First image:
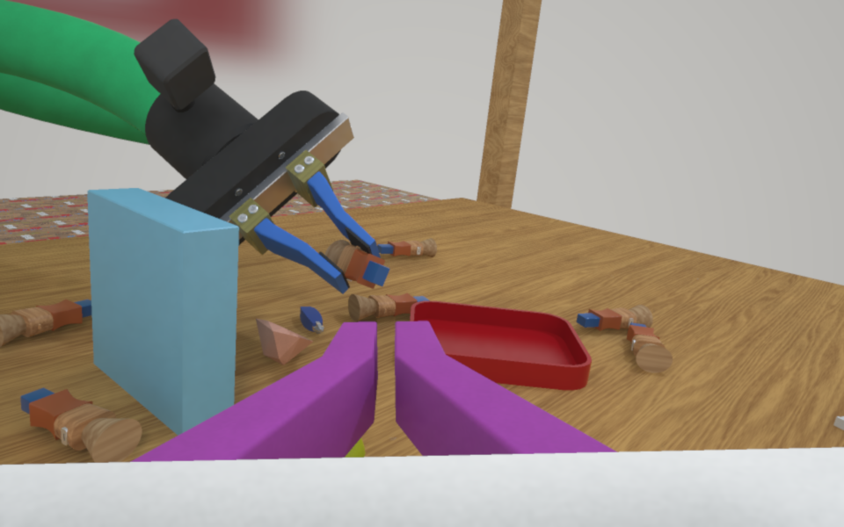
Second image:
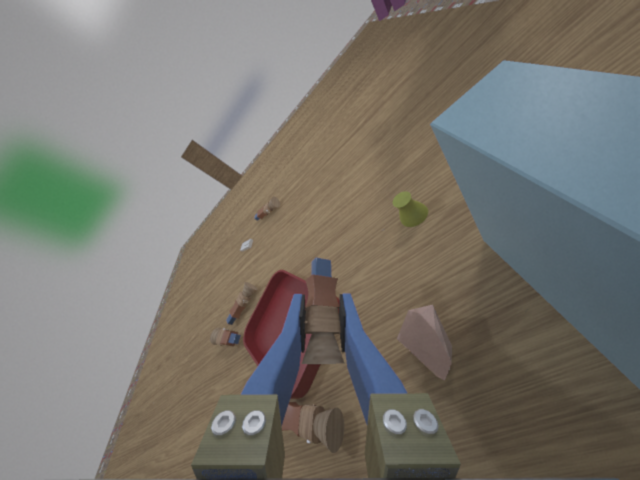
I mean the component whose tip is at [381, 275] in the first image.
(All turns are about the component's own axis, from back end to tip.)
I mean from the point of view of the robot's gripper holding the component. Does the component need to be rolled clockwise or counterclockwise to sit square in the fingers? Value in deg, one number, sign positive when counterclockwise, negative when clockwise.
26
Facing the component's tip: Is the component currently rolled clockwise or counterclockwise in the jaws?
Counterclockwise
